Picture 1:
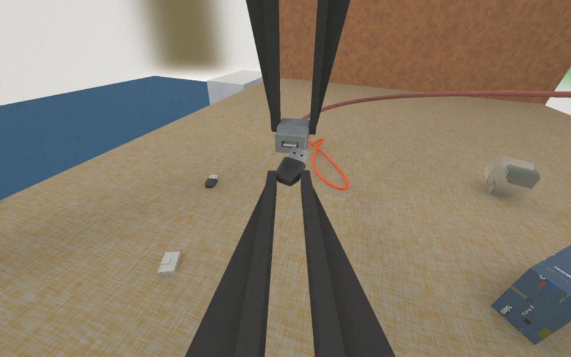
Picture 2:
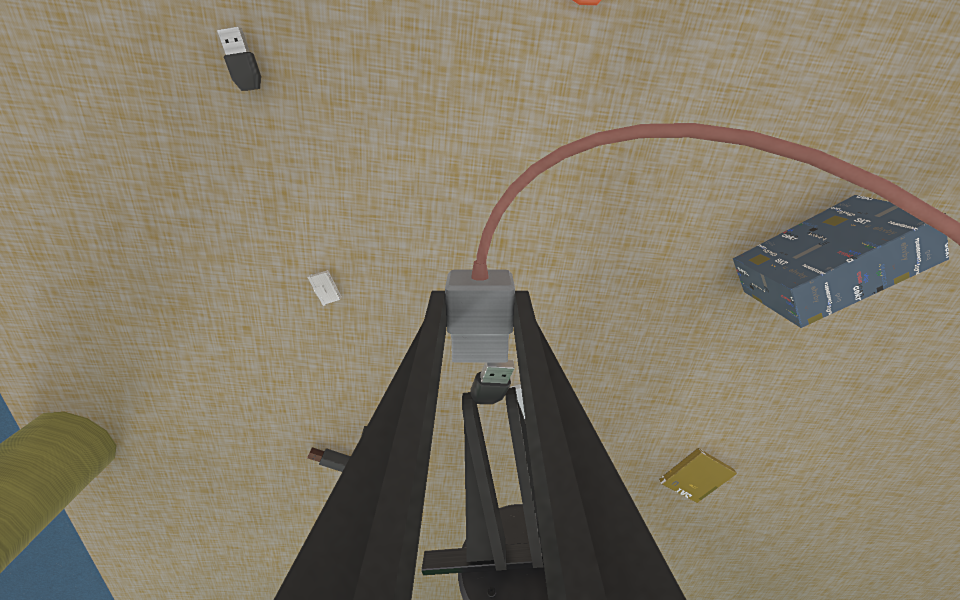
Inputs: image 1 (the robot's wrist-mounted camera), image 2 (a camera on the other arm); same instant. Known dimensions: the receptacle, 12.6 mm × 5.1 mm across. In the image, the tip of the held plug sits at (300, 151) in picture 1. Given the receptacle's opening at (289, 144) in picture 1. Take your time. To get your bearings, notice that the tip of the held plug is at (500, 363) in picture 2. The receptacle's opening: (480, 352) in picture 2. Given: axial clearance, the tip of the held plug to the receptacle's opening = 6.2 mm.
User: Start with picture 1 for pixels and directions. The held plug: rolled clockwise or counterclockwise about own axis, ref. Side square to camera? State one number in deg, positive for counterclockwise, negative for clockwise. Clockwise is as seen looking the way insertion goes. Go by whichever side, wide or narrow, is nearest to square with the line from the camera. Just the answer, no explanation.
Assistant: 14
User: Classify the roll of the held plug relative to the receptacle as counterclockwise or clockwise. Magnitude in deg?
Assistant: clockwise, 7°
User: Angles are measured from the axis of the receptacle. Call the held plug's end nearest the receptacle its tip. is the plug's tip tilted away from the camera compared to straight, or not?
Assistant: no
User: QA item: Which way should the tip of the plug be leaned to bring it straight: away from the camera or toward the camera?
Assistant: The tip should be leaned 20° away from the camera.
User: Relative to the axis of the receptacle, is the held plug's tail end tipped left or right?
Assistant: left
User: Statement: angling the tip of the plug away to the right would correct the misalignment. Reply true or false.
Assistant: false
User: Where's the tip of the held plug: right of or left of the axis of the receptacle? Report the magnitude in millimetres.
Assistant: right, 8.9 mm
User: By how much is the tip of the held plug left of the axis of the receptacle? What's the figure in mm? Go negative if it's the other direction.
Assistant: -8.9
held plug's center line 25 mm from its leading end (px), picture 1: (287, 176)
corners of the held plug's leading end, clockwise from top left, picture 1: (292, 146), (309, 151), (308, 155), (292, 150)
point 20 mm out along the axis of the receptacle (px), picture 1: (285, 157)
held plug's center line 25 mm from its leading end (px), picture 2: (486, 394)
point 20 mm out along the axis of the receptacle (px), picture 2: (480, 390)
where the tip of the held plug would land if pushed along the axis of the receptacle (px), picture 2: (501, 350)
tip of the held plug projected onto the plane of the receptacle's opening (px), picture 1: (301, 147)
